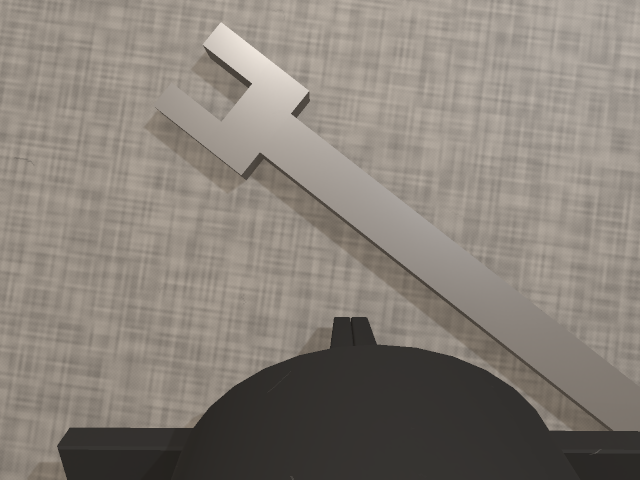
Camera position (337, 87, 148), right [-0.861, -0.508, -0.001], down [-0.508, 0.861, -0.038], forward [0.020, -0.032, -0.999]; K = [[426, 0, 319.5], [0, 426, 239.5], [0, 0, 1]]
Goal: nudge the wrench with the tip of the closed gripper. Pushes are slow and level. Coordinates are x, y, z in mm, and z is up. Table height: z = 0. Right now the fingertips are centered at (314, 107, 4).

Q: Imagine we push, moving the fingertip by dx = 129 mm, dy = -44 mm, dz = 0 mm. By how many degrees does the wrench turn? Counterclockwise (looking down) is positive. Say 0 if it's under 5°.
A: 0
